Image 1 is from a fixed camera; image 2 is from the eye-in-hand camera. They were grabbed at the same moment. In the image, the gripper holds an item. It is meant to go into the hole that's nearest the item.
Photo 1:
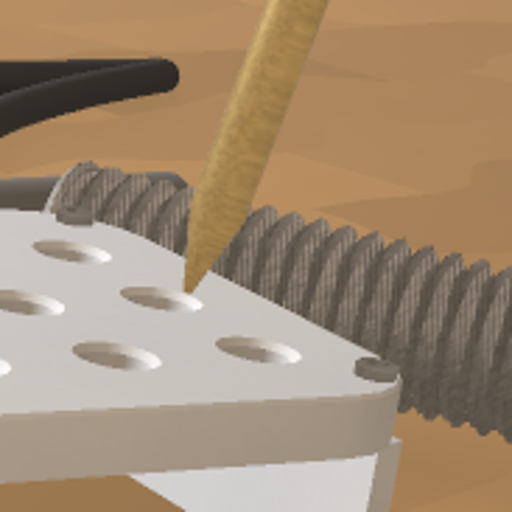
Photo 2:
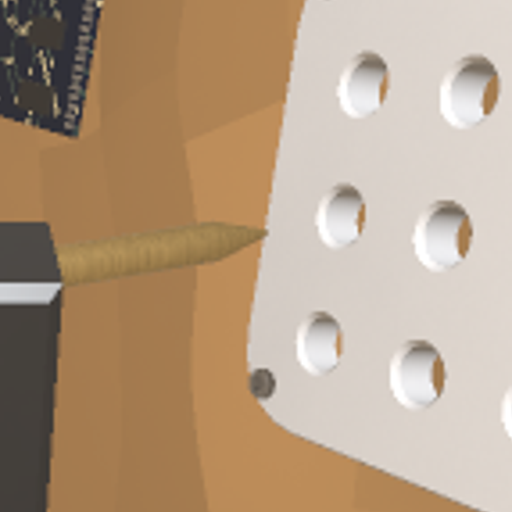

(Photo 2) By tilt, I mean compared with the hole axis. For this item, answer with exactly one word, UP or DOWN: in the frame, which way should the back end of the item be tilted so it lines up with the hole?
UP

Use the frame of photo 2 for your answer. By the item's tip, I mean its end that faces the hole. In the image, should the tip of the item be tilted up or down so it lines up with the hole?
down

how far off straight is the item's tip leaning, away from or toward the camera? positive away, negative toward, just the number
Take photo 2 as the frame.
-4.5°

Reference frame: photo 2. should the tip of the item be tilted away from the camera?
yes

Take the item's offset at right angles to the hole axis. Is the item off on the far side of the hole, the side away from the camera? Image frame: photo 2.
Yes

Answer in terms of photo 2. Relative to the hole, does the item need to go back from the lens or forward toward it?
Forward toward the lens, 5.2 mm.
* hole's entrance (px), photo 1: (116, 355)
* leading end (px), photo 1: (186, 293)
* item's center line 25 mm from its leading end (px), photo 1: (284, 36)
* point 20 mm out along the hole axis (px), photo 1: (148, 148)
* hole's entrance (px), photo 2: (340, 216)
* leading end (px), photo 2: (266, 232)
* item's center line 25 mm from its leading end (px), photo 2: (100, 260)
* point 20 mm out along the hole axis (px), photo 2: (219, 205)
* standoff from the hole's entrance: 7.6 mm
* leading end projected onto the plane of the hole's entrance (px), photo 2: (310, 236)
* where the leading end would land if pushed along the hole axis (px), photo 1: (174, 370)

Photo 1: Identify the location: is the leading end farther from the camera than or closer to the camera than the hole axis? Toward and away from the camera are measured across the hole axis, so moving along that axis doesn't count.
closer

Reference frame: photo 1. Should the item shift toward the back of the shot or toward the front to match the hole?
Toward the back
